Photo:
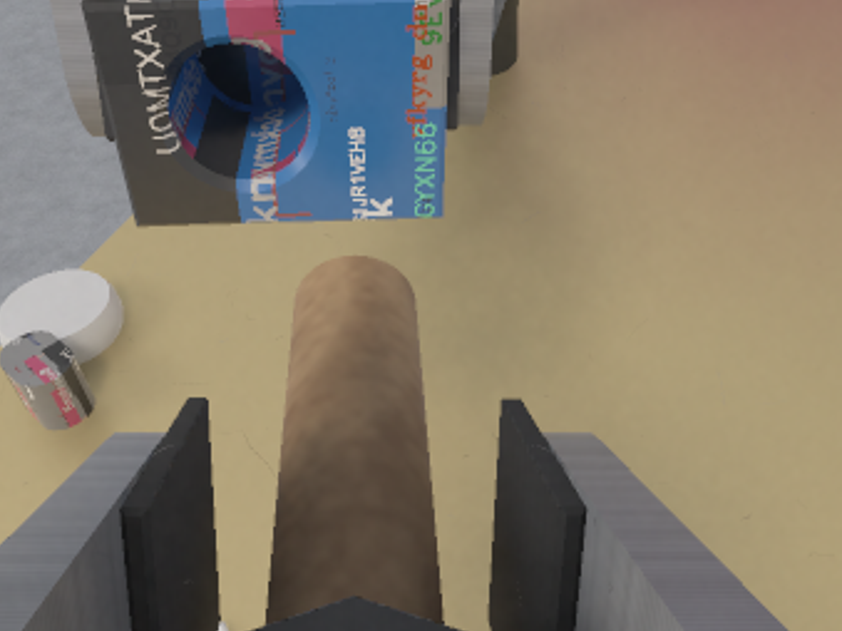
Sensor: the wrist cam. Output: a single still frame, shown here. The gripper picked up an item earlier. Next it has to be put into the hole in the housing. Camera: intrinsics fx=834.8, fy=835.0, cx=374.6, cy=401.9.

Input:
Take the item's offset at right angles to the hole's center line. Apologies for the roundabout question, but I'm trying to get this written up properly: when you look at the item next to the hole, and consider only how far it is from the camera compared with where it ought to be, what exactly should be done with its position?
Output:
Move it closer to the camera
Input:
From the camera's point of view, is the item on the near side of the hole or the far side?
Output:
The far side.
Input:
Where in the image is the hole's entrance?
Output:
(238, 119)
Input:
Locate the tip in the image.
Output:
(355, 307)
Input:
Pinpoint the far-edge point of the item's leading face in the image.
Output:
(347, 353)
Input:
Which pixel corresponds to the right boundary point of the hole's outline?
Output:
(309, 129)
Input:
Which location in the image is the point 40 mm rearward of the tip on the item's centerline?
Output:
(354, 588)
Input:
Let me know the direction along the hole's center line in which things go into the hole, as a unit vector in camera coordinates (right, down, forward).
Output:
[-0.02, -0.68, 0.73]
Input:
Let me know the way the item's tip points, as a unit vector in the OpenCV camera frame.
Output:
[-0.02, -0.68, 0.73]
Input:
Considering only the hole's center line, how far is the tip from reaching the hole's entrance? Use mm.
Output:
21 mm
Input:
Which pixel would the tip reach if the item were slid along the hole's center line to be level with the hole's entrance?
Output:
(355, 214)
